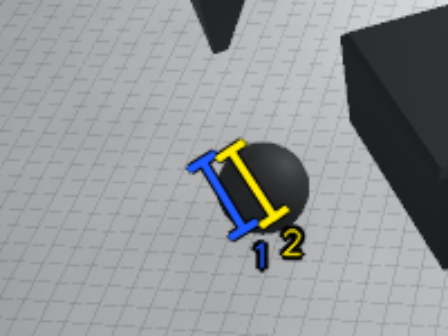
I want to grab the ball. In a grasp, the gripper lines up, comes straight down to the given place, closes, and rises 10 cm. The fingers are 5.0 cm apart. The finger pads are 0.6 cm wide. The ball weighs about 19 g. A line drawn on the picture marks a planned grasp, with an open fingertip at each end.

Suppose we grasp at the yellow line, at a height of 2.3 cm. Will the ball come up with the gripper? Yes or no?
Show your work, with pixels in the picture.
Open fingertips: (230, 150) and (274, 217)
Way in: clear.
The fingers overlap it by 1.7 cm from their tips.
Width at the pads: 3.7 cm
Once gripped, the pads press on it about 10° from head-on.
Weight: about 19 g
Center of mass: (263, 188), 0.4 cm horizontally from the middle of where it's gripped
The pads can hold that.
Answer: Yes
